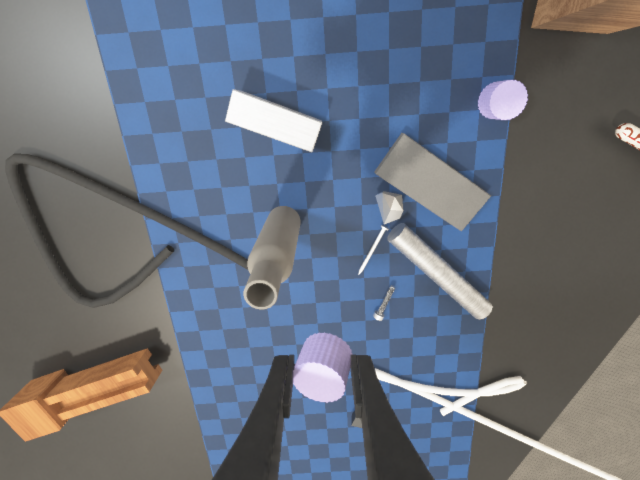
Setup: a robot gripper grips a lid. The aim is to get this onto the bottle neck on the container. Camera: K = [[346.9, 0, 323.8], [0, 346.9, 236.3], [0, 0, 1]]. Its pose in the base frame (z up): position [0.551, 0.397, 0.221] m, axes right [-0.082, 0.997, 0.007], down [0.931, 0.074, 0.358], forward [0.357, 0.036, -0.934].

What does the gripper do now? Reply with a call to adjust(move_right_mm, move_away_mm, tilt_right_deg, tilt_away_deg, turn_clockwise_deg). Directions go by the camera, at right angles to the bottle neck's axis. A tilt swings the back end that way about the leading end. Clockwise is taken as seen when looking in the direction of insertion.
adjust(-30.5, -17.2, 14, -9, 0)

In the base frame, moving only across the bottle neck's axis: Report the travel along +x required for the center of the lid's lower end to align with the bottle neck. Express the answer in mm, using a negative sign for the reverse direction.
-19

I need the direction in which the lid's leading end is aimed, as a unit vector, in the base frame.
[-0.13, 0.24, -0.96]

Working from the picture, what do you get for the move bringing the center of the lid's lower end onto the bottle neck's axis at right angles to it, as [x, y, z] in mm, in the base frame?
[-18.9, -29.5, 0.0]

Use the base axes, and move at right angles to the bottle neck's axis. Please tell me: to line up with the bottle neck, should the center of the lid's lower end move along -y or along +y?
-y

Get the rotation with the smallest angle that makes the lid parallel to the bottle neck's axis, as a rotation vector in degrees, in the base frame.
[-14, -8, 0]

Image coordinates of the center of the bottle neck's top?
[260, 295]

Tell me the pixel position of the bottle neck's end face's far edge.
[259, 309]

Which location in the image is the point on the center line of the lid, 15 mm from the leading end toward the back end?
[318, 381]

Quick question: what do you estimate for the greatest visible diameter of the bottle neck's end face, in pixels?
34 px

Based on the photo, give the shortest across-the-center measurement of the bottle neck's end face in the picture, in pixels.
29 px

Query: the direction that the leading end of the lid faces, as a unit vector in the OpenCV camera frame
[0.25, -0.45, 0.86]

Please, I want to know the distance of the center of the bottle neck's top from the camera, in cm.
14.8 cm

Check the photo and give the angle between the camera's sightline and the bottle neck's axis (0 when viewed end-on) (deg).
32 deg

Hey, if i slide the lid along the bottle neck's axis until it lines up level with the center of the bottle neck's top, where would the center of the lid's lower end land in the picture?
[327, 337]
